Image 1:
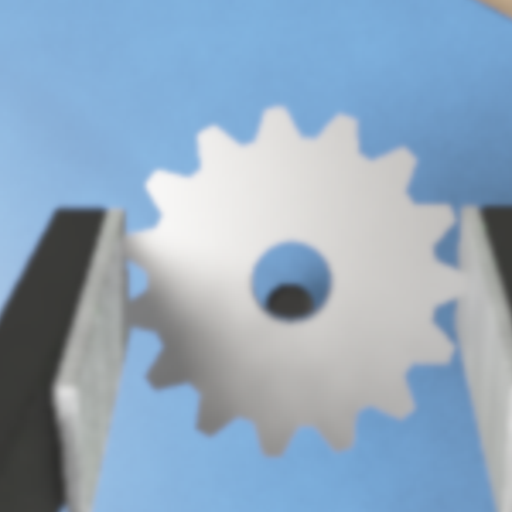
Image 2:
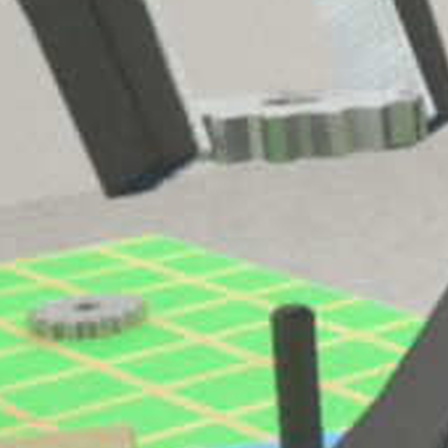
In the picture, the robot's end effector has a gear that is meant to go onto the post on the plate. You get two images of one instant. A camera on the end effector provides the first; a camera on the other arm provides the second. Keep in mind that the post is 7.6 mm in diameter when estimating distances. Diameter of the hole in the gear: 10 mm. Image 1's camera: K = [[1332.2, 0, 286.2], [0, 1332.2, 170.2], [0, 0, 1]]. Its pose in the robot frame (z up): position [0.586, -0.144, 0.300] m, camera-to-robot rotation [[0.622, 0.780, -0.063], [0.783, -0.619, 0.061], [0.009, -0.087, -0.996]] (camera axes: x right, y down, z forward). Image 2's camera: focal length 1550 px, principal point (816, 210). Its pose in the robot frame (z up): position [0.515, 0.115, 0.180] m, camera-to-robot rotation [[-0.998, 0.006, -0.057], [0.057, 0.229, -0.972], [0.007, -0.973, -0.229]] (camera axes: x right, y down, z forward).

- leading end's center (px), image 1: (291, 279)
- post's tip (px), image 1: (289, 308)
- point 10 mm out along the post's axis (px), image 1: (290, 309)
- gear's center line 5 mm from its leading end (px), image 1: (291, 281)
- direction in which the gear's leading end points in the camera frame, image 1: [0.01, 0.03, 1.00]
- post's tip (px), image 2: (291, 306)
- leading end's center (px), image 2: (295, 144)
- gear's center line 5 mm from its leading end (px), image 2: (292, 114)
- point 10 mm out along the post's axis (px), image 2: (287, 250)
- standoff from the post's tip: 28.7 mm
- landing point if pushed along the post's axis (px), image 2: (306, 310)
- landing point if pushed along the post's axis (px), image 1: (289, 280)

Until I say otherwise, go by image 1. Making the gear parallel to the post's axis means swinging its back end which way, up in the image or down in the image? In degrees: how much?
up, 3 degrees

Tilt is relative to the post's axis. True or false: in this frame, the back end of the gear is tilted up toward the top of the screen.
False

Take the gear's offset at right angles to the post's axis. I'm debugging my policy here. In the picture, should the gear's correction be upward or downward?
Downward
